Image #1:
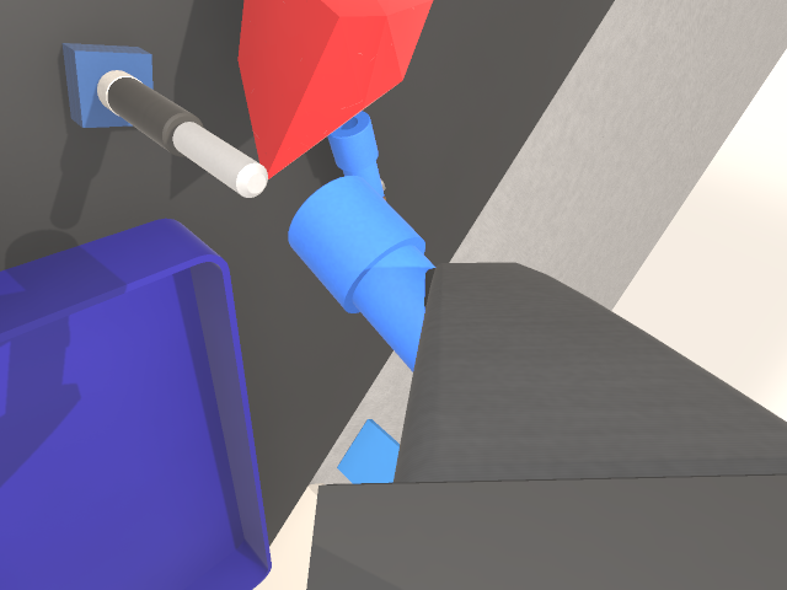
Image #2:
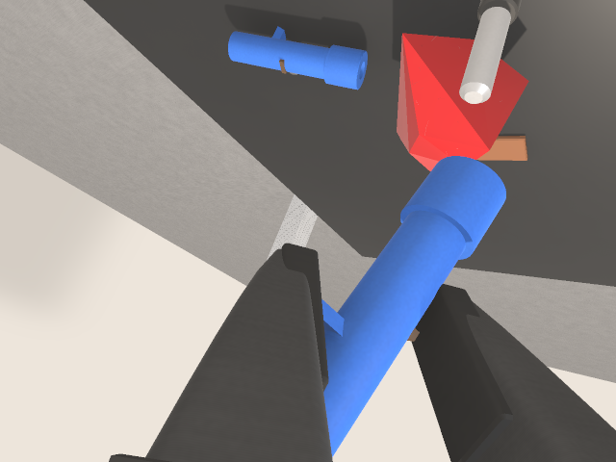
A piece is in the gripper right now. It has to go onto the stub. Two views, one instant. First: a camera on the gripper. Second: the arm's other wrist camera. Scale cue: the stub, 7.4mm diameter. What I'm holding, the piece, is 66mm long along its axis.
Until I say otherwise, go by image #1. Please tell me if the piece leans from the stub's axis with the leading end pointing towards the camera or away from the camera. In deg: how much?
towards, 11°
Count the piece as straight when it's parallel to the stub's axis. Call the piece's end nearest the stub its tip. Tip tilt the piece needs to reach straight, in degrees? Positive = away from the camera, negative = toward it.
+11°
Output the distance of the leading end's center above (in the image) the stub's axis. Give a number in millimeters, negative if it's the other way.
2.5
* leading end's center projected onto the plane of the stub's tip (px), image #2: (490, 103)
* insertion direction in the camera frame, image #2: [0.35, -0.88, 0.32]
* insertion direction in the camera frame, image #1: [-0.70, -0.49, 0.52]
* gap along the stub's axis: 23.3 mm
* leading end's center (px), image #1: (328, 214)
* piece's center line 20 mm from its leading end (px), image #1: (404, 296)
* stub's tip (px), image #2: (473, 97)
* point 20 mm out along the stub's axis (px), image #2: (454, 165)
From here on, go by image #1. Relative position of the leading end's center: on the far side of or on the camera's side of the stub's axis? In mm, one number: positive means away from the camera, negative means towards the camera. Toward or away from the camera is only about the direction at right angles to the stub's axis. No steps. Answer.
-3.4
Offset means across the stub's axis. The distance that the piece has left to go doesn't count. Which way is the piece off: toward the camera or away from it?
Toward the camera, 3.4 mm.
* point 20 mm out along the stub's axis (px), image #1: (319, 225)
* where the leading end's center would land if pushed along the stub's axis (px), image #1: (252, 165)
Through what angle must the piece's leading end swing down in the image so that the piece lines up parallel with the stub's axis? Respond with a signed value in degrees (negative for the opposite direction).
13
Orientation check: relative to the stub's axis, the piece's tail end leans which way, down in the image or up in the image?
down
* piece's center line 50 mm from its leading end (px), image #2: (342, 368)
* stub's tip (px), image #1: (256, 183)
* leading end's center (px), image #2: (468, 183)
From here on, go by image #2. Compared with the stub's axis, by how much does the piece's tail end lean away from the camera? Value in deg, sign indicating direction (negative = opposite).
-8
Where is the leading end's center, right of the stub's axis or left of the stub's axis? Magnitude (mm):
right, 4.1 mm
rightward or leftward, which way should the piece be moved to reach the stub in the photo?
leftward
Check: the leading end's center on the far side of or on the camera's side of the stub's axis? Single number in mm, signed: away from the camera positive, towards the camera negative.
1.1
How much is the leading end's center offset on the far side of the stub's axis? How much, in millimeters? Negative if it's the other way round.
1.1
